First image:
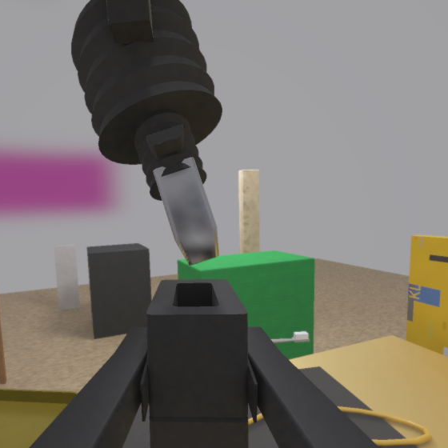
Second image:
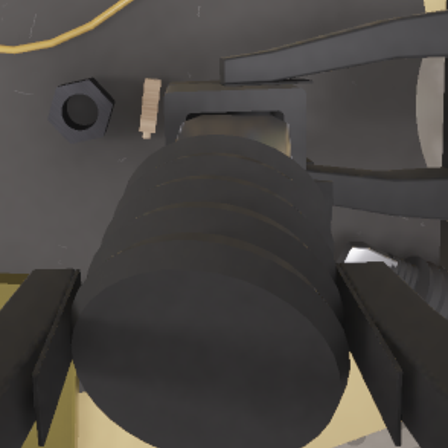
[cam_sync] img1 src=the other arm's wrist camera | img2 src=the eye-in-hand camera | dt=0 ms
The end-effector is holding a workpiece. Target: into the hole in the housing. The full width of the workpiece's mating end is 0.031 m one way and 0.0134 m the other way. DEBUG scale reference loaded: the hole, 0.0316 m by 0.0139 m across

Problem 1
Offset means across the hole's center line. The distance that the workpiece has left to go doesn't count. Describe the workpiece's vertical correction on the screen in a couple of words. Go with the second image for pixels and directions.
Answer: Move it down
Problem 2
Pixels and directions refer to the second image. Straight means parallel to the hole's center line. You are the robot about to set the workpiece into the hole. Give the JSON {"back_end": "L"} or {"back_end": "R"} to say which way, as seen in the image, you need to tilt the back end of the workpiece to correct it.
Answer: {"back_end": "R"}
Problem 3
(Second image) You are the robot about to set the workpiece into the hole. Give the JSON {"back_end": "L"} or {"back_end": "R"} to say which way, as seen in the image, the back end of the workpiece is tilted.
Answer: {"back_end": "L"}
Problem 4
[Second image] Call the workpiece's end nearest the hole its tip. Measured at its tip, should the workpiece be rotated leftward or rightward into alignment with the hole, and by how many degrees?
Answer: Leftward, 9°
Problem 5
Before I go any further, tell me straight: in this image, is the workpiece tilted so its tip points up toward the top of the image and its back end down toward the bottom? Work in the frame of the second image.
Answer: Yes
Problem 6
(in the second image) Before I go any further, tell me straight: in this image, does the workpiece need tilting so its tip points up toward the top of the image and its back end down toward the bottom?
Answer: No
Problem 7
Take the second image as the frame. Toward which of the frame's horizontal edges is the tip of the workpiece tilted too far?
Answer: Toward the top edge
